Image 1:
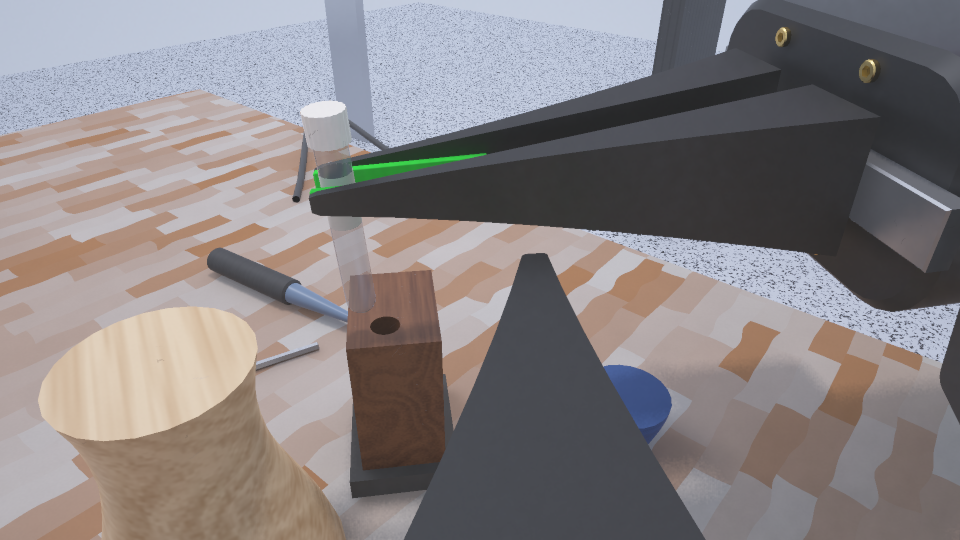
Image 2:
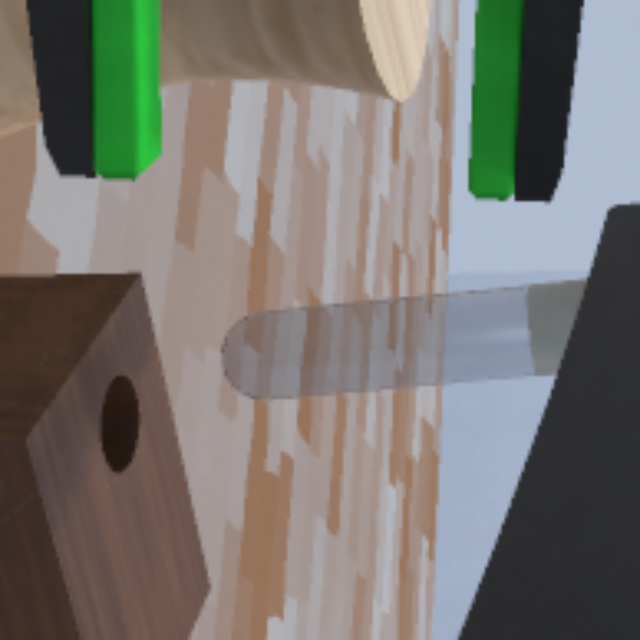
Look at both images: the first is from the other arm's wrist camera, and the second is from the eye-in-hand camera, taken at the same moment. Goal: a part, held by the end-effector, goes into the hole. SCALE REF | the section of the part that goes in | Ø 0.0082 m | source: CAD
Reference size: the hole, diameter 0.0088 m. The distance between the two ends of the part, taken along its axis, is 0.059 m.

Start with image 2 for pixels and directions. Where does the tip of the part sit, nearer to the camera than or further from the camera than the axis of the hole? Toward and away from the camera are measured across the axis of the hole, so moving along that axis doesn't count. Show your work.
Image 2: tip at (223, 359), hole at (120, 423)
Image 1: tip at (363, 309), hole at (385, 325)
Let g be the gap along the axis, d the offset away from image 2's camera, and s the offset downward in image 2
s ≈ -5.7 mm
In image 2 it looks 9.0 mm out along the axis: 0.92 g + 0.39 d + 0.01 s = 9.0
In image 1 it looks -5.7 mm across the axis (right is positive): -0.81 d + 0.58 s = -5.7
Solving: g = 8.6 mm, d = 3.0 mm
=> further
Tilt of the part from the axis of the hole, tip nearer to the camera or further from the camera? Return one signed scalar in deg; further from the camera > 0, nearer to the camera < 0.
-1
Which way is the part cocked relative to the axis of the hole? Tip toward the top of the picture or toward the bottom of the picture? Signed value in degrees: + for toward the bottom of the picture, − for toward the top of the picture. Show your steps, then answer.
Tip at (223, 359)
30 mm back along its center line: (547, 329)
If it were straight, that would be at (547, 354)
The difference has a component of 26.0 px toward the top of the picture
At about 11.22 px/mm, that's 26.0 / 11.22 = 2.3 mm
Its tail end leans asin(2.3 / 30) = 4° that way, so its tip points toward the bottom of the picture
=> 4
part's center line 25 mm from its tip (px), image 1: (348, 234)
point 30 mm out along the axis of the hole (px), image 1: (376, 236)
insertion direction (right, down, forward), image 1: [-0.01, 0.84, 0.54]
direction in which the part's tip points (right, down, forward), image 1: [0.04, 0.81, 0.59]
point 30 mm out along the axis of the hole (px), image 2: (447, 421)
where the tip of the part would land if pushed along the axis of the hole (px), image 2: (134, 360)
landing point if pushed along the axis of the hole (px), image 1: (365, 333)
